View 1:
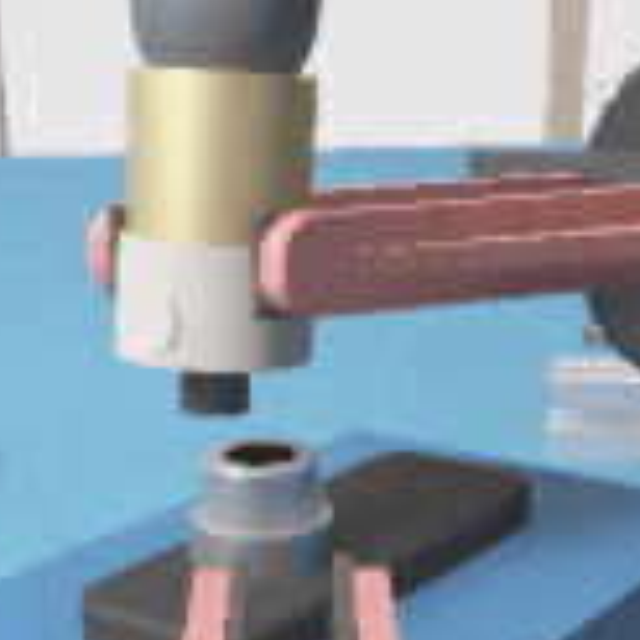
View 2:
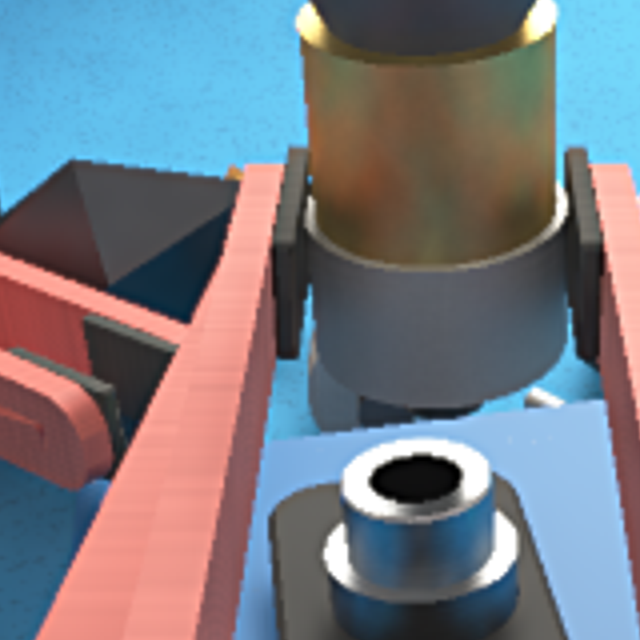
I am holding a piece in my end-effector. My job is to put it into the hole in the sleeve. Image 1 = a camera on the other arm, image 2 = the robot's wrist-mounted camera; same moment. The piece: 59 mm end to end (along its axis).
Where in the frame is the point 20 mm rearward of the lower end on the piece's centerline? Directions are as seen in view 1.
[218, 254]

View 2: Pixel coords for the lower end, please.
[444, 396]

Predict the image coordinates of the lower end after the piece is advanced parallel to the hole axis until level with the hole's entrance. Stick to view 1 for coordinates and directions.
[215, 457]

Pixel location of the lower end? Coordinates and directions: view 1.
[214, 410]

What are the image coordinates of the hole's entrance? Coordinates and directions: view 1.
[260, 454]

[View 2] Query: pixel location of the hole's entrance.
[415, 477]

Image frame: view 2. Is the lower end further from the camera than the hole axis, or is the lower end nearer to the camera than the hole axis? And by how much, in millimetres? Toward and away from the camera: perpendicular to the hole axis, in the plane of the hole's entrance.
4.9 mm further

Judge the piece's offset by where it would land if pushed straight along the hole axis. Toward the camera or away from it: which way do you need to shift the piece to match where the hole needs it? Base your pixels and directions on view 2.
Toward

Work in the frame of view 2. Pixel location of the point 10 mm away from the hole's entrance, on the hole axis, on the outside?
[408, 389]

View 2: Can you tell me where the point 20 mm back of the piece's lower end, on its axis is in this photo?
[436, 224]

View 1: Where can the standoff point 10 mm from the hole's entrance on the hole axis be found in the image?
[258, 380]

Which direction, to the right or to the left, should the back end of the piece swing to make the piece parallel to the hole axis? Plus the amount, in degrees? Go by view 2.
1° left

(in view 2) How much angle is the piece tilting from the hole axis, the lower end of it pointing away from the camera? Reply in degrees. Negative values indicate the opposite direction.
6

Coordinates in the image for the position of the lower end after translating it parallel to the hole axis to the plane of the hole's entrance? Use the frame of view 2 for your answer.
[448, 450]
